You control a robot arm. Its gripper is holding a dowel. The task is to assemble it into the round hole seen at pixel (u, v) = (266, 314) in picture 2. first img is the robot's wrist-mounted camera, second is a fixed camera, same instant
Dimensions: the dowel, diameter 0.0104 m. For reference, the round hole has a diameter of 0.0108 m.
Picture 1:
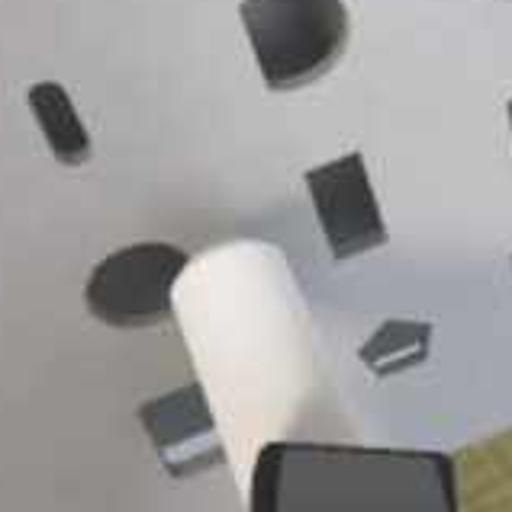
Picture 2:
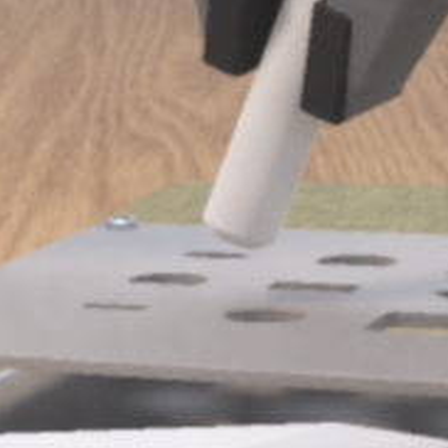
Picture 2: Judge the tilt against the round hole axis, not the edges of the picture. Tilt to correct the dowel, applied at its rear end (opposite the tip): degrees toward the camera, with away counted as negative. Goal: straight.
-4.2°
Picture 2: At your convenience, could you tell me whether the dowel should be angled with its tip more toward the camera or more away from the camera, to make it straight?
Toward
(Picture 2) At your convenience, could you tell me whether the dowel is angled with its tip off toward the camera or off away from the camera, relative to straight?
Away
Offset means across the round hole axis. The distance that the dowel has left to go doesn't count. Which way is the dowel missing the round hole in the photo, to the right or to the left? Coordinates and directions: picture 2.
It's missing it to the left.
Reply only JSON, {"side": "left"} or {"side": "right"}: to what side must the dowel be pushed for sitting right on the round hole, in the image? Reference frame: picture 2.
{"side": "right"}
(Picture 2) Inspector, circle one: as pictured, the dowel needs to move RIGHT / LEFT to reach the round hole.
Right
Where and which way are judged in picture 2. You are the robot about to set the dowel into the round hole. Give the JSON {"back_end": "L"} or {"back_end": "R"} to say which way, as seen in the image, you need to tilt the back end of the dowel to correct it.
{"back_end": "L"}
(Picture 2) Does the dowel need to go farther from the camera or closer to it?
Closer to the camera, by 10.3 mm.
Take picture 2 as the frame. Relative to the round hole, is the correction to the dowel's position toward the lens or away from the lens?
Toward the lens
